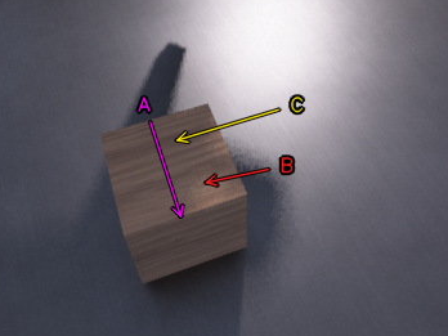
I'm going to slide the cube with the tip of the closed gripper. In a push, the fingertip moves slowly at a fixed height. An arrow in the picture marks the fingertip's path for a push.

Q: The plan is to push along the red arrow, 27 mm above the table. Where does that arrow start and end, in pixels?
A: From [268, 169] to [206, 182]

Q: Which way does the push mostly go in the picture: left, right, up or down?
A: left

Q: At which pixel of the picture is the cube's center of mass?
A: [175, 192]

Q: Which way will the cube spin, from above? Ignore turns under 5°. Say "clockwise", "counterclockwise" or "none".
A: none
